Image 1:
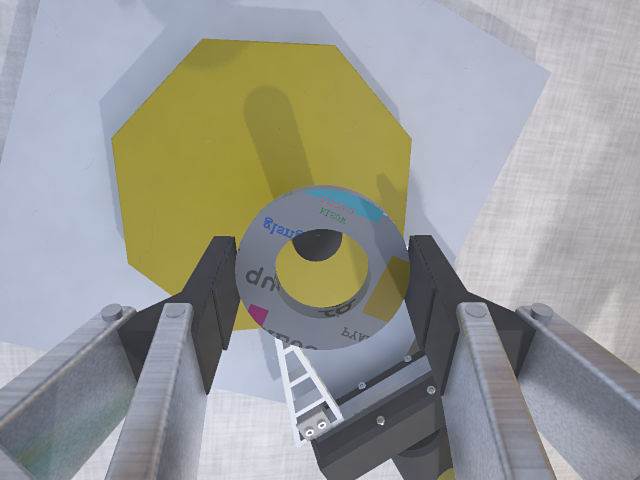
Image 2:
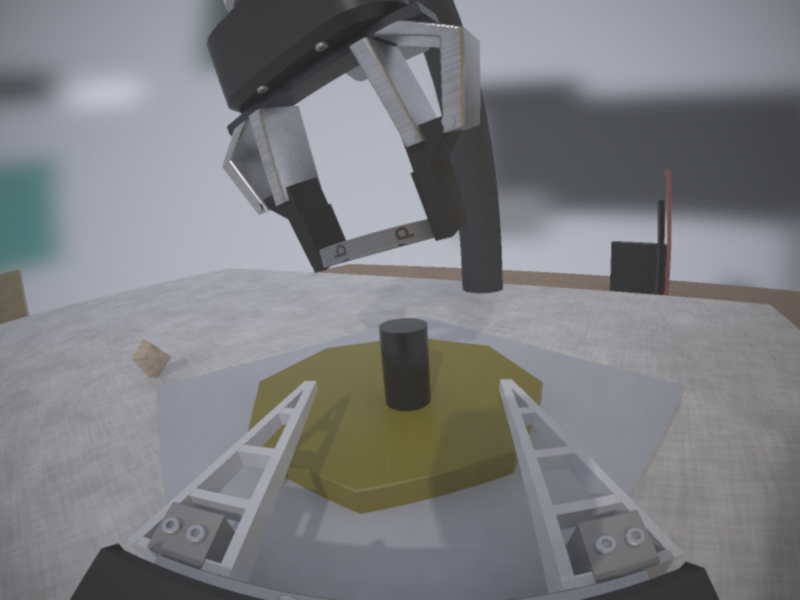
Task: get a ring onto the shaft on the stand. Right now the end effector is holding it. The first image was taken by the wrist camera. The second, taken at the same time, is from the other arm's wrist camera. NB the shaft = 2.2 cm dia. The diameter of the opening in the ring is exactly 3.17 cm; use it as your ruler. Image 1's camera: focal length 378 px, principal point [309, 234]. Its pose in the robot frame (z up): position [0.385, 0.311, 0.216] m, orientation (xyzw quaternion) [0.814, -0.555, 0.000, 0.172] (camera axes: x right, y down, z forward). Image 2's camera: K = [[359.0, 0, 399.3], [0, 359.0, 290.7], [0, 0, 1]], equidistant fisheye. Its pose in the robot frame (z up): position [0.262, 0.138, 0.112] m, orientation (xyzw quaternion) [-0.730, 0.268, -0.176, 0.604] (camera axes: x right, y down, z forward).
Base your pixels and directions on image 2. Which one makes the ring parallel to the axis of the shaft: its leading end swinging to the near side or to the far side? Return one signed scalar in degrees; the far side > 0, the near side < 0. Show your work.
If it were straight, the ring would be seen about 85° from end-on
It's seen about 90° from end-on
Its back end leans 90 - 85 = 5° to the far side, so its leading end points to the near side
So: 5

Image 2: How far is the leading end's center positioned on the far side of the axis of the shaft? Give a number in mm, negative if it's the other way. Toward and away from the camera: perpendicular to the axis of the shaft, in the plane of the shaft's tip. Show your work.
Image 2: leading end at [386, 250], shaft at [403, 325]
Image 1: leading end at [321, 266], shaft at [317, 237]
Let g be the gap along the axis, d the offset away from image 2's camera, and s the offset to the right in image 2
s ≈ -4.9 mm
In image 2 it looks 32.9 mm out along the axis: 0.95 g + 0.3 d = 32.9
In image 1 it looks 8.7 mm out along the axis: 0.36 g - 0.93 d + 0.06 s = 8.7
Solving: g = 33.6 mm, d = 3.3 mm
So: 3.3

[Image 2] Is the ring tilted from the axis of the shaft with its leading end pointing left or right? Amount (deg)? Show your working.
Leading end at [386, 250]
10 mm back along its center line: [380, 228]
If it were straight, that would be at [385, 227]
The difference has a component of 4.4 px left
At about 2.3 px/mm, that's 4.4 / 2.3 = 1.9 mm
Its back end leans asin(1.9 / 10) = 11° that way, so its leading end points right
So: 11° right
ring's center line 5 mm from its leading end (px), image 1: [322, 272]
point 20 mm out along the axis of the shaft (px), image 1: [328, 252]
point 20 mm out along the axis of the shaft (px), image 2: [400, 281]
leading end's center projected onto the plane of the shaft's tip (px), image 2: [392, 323]
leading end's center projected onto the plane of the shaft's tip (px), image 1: [304, 238]
